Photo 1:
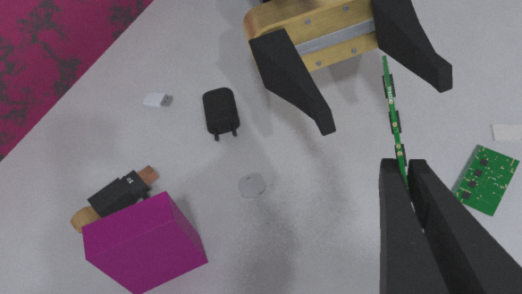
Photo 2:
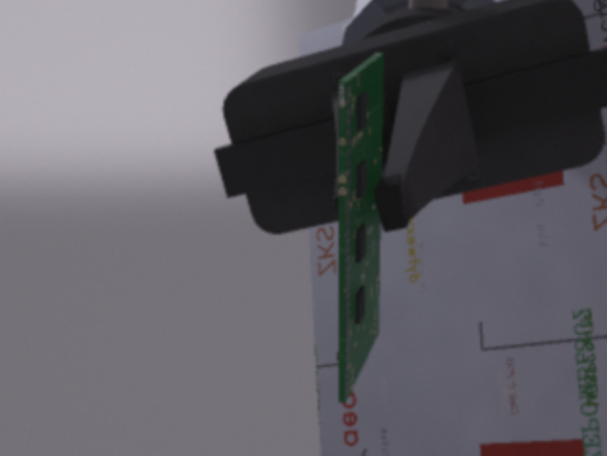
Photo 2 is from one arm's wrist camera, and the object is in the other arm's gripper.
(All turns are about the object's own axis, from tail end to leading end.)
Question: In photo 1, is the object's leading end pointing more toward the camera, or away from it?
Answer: Away

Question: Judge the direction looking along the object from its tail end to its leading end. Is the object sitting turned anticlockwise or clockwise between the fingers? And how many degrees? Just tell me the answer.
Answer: Anticlockwise, 15°

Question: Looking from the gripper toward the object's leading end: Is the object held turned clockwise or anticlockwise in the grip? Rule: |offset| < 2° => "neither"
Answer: Anticlockwise

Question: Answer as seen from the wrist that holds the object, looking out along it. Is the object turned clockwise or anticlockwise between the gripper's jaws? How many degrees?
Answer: Anticlockwise, 15°

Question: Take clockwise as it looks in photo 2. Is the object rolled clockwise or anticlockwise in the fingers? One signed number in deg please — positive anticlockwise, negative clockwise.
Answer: -15
